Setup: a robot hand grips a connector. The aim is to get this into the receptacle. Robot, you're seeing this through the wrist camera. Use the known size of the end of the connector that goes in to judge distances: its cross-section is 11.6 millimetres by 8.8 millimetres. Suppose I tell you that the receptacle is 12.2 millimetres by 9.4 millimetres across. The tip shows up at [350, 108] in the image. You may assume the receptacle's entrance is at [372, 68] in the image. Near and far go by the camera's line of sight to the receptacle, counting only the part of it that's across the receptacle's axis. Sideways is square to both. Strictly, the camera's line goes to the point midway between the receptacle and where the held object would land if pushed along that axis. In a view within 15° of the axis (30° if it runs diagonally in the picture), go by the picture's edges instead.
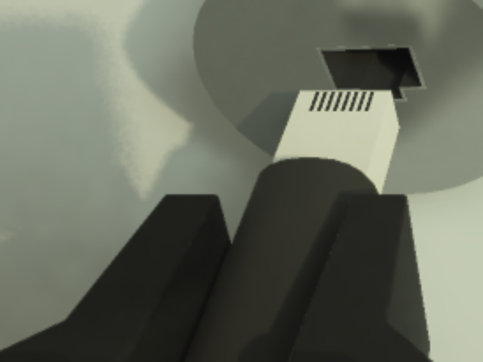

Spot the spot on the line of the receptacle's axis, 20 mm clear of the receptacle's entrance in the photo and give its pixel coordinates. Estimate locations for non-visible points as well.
[326, 182]
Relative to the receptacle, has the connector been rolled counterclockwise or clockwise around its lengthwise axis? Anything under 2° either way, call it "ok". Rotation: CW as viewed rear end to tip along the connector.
Clockwise
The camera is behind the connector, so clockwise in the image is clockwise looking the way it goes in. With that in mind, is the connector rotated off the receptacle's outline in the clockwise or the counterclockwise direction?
It's rotated off in the clockwise direction.
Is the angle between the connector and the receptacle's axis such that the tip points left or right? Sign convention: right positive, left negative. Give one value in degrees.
-3
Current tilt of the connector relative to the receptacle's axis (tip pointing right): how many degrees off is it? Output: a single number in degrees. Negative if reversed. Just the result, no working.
-3
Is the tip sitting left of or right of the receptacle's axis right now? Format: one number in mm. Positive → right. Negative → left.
-0.6
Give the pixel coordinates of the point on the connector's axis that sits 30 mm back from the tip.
[286, 303]
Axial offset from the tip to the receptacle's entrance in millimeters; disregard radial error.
7.9 mm
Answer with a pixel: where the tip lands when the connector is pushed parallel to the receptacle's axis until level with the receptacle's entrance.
[367, 66]
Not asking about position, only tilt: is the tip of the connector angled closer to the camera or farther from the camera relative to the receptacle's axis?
Farther
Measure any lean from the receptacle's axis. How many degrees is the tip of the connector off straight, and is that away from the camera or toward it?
2°, away from the camera
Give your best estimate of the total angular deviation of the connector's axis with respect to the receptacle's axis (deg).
4°
